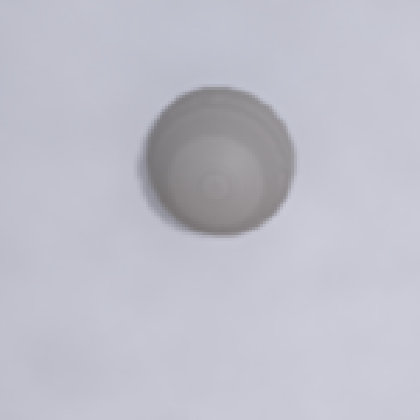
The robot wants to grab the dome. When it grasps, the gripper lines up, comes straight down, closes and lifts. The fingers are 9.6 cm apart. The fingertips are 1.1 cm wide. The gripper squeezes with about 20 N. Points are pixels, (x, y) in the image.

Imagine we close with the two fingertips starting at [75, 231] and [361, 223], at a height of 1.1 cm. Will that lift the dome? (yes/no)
no
